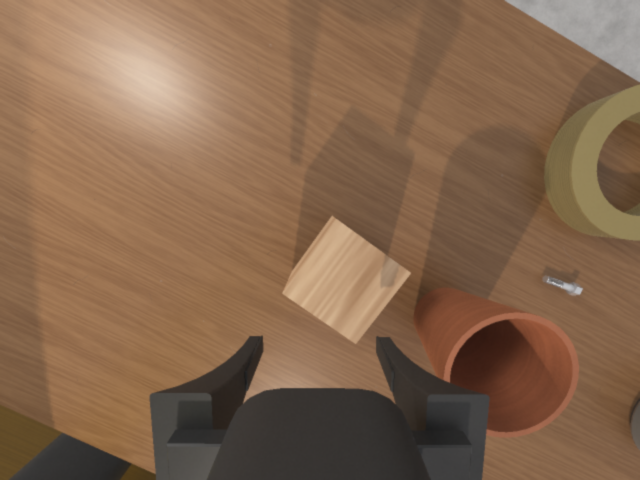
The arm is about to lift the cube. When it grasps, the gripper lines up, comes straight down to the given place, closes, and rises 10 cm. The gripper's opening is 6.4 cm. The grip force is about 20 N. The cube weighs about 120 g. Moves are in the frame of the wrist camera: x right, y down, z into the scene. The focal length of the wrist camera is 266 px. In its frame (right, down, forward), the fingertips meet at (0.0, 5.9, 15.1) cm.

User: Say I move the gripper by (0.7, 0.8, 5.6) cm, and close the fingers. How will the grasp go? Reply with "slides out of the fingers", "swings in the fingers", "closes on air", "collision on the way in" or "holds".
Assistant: slides out of the fingers
